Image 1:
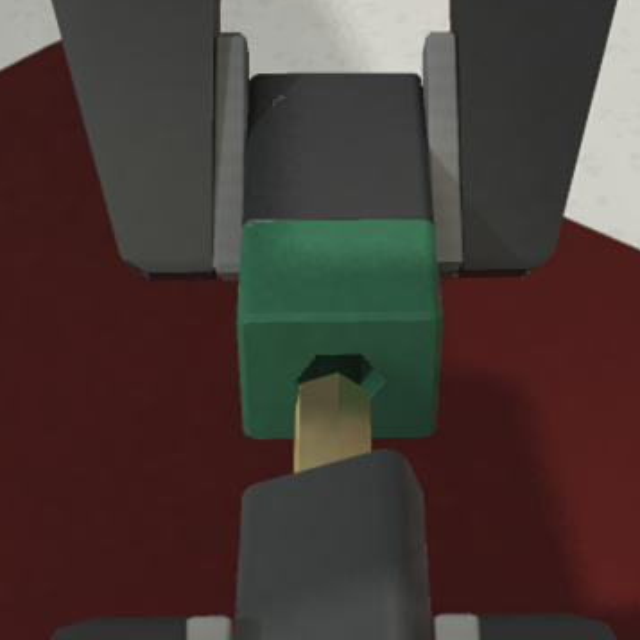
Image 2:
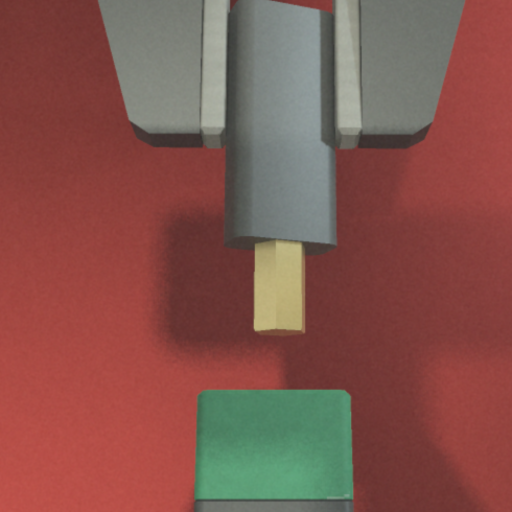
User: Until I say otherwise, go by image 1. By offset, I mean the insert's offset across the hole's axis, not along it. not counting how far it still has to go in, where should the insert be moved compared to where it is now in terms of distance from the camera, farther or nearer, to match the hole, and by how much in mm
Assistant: farther, 4.1 mm
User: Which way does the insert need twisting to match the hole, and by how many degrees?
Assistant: Clockwise, 21°
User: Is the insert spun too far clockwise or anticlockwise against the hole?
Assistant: anticlockwise
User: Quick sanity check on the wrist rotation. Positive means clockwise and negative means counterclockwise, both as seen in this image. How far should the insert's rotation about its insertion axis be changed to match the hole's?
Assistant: 21°
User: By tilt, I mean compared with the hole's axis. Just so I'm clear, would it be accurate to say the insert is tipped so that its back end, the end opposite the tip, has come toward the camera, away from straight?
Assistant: Yes
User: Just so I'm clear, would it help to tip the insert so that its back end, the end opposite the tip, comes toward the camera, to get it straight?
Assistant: No
